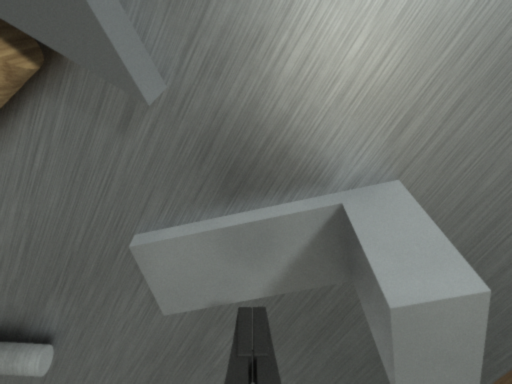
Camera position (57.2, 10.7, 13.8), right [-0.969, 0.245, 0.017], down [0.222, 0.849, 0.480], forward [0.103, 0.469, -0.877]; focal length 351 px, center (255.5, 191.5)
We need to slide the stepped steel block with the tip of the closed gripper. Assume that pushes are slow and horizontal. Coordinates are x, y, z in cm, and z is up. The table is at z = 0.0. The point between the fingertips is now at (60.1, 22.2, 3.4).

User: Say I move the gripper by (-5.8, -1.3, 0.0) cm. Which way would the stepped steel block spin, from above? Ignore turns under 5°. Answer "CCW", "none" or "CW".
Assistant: none
